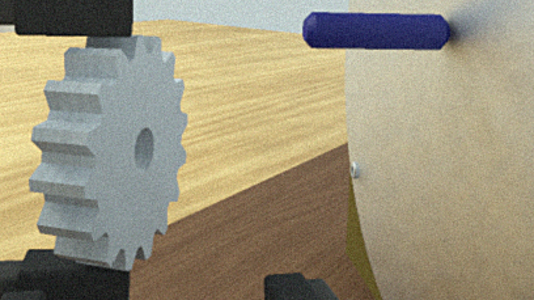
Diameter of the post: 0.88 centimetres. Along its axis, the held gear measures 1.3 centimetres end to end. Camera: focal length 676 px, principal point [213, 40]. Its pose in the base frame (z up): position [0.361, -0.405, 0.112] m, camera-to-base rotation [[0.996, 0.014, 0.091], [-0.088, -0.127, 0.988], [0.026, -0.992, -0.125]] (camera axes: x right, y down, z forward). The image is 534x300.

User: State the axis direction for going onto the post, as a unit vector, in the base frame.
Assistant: [1.00, 0.00, 0.00]

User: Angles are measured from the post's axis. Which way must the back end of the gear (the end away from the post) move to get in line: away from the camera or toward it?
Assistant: Toward it

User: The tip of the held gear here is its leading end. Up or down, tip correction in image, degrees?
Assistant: Up 3°

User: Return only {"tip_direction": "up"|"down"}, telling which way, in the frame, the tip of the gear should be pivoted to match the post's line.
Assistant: {"tip_direction": "up"}

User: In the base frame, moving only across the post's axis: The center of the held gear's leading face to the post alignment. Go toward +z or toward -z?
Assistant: +z

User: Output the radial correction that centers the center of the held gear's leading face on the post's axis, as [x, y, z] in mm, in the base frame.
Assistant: [0.0, 4.0, 28.2]

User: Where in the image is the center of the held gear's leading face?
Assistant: [144, 149]

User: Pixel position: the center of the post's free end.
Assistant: [304, 30]

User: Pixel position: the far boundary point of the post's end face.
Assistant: [302, 31]

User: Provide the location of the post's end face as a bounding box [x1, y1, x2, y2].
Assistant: [302, 19, 307, 41]

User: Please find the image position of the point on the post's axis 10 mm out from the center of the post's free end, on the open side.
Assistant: [263, 29]

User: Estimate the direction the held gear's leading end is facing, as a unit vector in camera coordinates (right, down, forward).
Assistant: [0.94, 0.04, -0.34]

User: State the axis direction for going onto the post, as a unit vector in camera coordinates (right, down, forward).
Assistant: [1.00, 0.01, 0.09]

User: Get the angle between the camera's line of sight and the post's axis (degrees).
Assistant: 77

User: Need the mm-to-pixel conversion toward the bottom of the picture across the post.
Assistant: 4.2

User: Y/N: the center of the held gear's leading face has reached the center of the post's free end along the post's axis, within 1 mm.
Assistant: no

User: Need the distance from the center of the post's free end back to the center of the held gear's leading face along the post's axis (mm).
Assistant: 37.6

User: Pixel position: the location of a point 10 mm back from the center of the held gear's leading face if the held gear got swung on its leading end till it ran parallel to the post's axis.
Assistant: [101, 149]

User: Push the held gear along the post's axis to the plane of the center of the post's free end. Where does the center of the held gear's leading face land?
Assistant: [303, 149]
